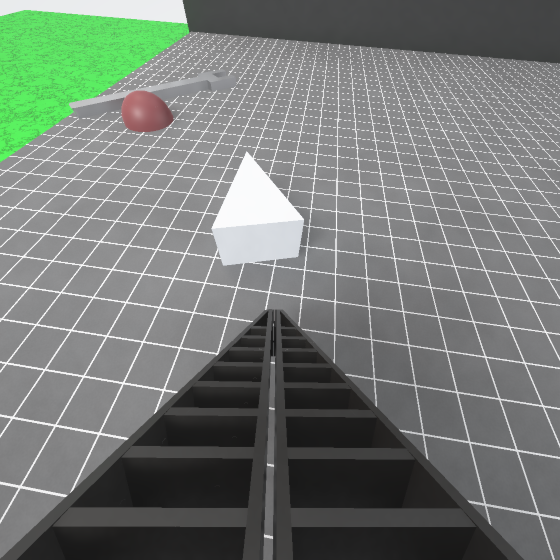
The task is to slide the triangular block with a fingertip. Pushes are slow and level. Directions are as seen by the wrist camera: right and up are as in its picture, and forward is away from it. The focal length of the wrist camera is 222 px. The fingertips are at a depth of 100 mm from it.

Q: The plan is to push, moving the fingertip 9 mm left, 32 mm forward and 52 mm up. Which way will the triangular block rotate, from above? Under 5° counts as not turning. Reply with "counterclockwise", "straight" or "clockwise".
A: straight

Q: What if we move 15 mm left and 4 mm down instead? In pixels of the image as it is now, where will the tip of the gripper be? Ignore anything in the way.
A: (239, 330)

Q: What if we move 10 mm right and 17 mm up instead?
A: (296, 283)

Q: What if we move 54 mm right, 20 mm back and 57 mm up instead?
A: (424, 174)
